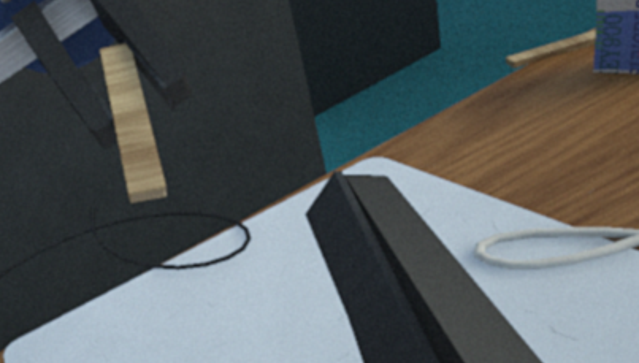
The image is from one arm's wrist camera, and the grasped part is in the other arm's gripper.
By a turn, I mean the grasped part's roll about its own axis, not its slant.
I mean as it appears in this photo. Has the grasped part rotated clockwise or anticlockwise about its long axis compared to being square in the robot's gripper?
Clockwise

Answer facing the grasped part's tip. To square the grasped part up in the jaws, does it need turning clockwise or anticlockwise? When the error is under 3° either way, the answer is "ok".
Anticlockwise

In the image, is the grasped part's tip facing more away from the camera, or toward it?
Toward
